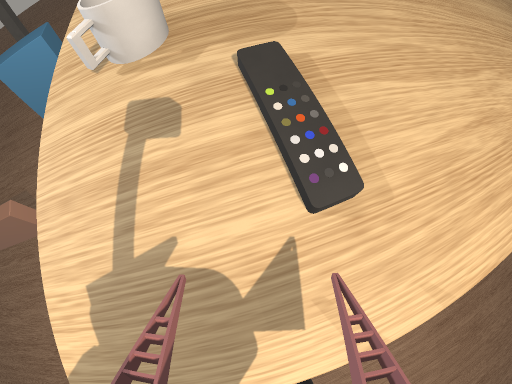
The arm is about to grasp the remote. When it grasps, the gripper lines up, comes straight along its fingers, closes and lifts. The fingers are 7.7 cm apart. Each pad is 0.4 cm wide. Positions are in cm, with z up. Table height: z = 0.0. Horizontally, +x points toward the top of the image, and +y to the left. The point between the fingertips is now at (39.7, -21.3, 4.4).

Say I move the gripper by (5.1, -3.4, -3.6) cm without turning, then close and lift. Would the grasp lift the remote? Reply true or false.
false

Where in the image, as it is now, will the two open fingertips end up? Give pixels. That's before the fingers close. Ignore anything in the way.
(252, 201) and (358, 199)

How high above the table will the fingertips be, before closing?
0.8 cm

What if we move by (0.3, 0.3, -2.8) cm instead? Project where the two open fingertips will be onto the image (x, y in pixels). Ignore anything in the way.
(193, 270) and (314, 270)

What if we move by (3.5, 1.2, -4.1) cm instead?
(188, 225) and (297, 225)

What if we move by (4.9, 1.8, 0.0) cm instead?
(160, 188) and (294, 186)

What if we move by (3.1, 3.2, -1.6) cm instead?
(146, 223) and (269, 223)
